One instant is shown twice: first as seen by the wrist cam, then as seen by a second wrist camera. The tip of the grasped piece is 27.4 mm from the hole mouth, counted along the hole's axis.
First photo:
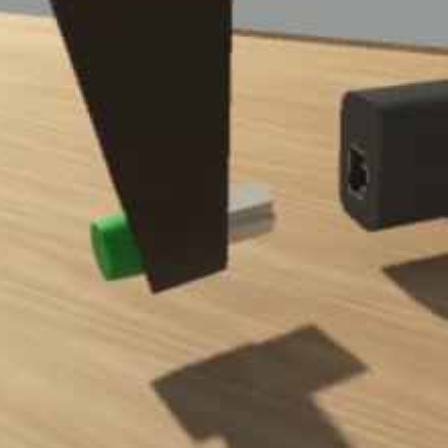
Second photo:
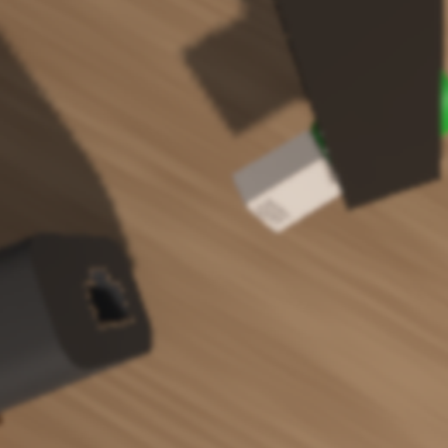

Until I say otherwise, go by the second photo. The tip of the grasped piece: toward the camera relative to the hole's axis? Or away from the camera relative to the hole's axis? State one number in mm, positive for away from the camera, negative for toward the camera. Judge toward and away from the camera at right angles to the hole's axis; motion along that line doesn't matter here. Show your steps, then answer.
The second photo: tip at (254, 204), hole at (109, 303)
The first photo: tip at (264, 207), hole at (356, 172)
Let g be the gap along the axis, d the offset away from the second photo's camera, and s the offset downward in the second photo
s ≈ -6.5 mm
In the second photo it looks 26.3 mm out along the axis: 0.92 g + 0.4 d + 0.01 s = 26.3
In the first photo it looks 4.6 mm across the axis (down is positive): 0.96 d - 0.27 s = 4.6
Solving: g = 27.4 mm, d = 3.0 mm
So: 3.0

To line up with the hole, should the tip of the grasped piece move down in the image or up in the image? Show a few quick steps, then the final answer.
Tip at (254, 204), hole at (109, 303)
Gap along the axis ≈ 27.4 mm
Pushed straight in, it lands at (101, 264)
Its miss has a component of 38.8 px up in the image
Scale that way ≈ 6.01 px/mm
Offset = 38.8 / 6.01 = 6.5 mm
So: down

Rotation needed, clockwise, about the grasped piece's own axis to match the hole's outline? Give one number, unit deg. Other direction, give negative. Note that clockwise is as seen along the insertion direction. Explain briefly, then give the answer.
Across its tip, its midline runs from (245, 185) to (263, 224)
Matched to the hole, that would run from (241, 182) to (267, 226)
So it's rolled about 24° clockwise
So: -24

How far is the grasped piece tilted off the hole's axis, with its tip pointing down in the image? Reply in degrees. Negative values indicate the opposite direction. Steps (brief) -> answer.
Tip at (254, 204)
10 mm back along its center line: (305, 174)
If it were straight, that would be at (309, 183)
The difference has a component of 10.1 px up in the image
At about 5.88 px/mm, that's 10.1 / 5.88 = 1.7 mm
Its rear end leans asin(1.7 / 10) = 10° that way, so its tip points down in the image
So: 10
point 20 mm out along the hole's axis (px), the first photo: (282, 184)
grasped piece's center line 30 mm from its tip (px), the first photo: (142, 240)
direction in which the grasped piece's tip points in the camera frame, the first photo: [0.85, -0.27, 0.45]
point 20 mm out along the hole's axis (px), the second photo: (222, 258)
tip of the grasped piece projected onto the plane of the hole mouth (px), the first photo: (368, 189)
